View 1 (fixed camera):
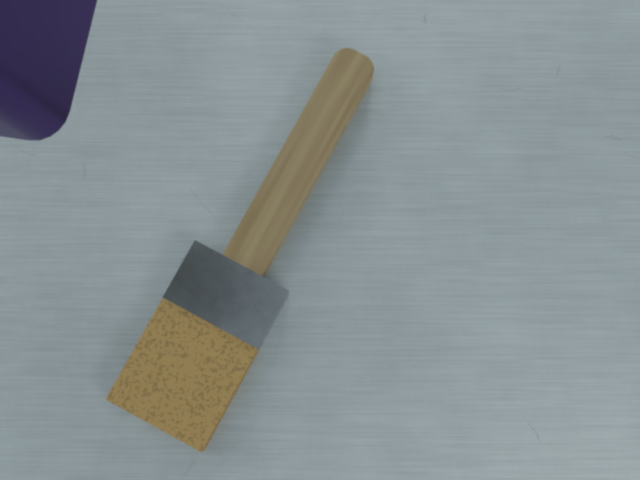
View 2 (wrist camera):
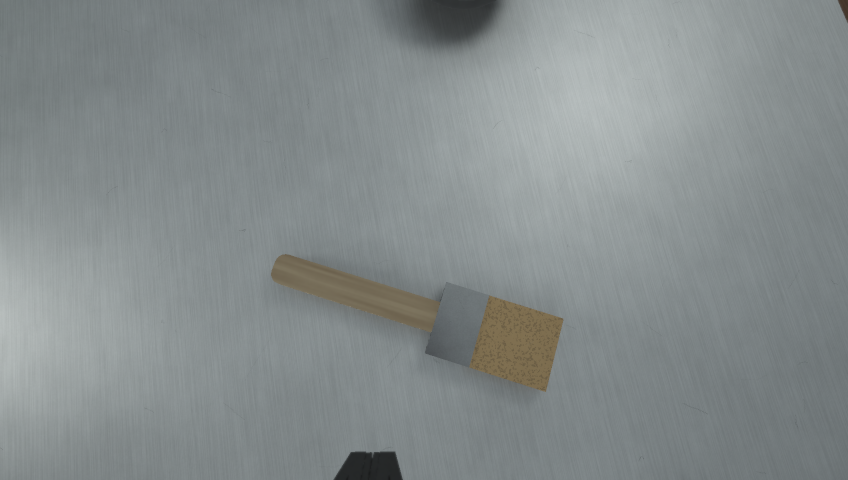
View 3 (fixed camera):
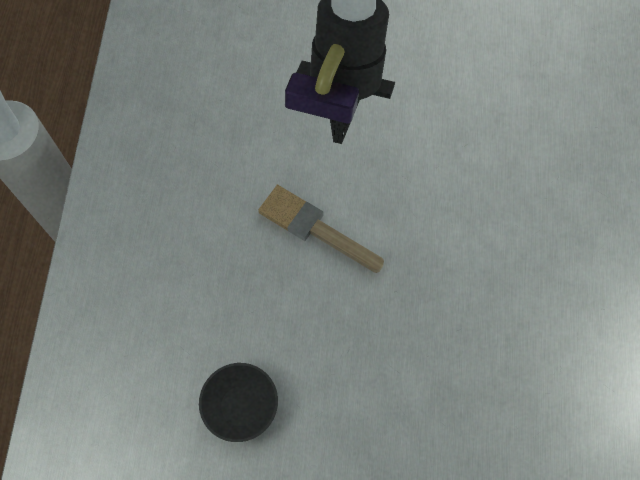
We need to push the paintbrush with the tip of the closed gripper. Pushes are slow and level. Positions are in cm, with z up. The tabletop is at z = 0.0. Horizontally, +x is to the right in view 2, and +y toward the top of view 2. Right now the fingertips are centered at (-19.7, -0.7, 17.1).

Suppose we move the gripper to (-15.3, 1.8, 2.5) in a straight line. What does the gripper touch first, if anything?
Nothing
